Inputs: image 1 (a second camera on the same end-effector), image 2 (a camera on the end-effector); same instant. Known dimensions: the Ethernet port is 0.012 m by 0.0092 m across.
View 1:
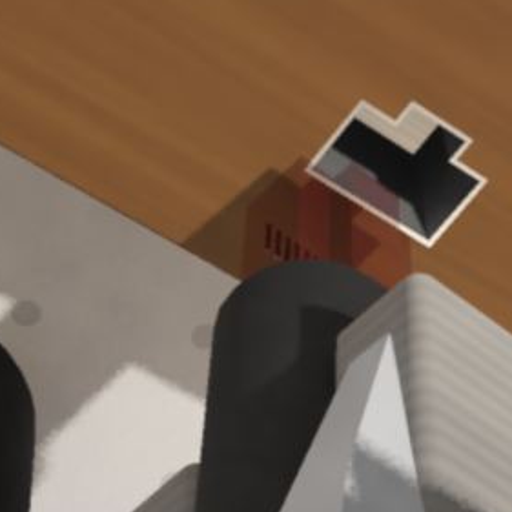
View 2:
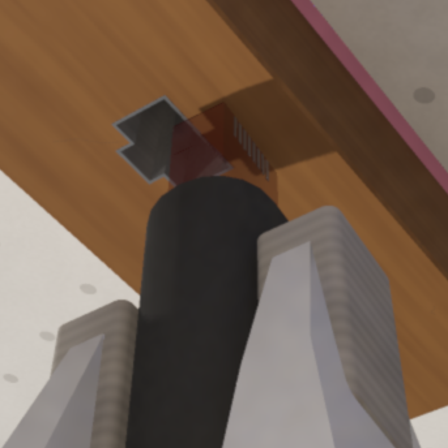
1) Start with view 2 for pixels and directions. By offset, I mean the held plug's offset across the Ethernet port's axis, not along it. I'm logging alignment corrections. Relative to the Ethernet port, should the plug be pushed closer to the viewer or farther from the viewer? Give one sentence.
It should be pushed farther from the viewer.

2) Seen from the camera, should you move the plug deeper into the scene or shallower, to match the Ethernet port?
Deeper

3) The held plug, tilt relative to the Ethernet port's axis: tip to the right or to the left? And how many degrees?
Left, 4°

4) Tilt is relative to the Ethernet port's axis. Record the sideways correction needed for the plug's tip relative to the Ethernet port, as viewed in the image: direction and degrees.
Right, 4°

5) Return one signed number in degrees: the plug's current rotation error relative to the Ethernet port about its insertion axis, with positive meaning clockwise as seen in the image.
5

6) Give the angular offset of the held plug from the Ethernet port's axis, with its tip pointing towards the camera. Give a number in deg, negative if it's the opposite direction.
-5

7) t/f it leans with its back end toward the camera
true
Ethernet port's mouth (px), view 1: [396, 175]
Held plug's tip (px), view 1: [329, 219]
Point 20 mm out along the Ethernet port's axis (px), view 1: [418, 314]
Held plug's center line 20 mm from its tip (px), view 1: [325, 386]
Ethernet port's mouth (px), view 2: [173, 146]
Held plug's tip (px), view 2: [226, 149]
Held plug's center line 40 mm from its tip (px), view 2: [221, 425]
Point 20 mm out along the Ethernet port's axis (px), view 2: [149, 273]
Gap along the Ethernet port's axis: 1.5 mm
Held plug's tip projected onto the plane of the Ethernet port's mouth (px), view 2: [227, 140]
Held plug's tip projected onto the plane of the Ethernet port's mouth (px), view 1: [328, 209]
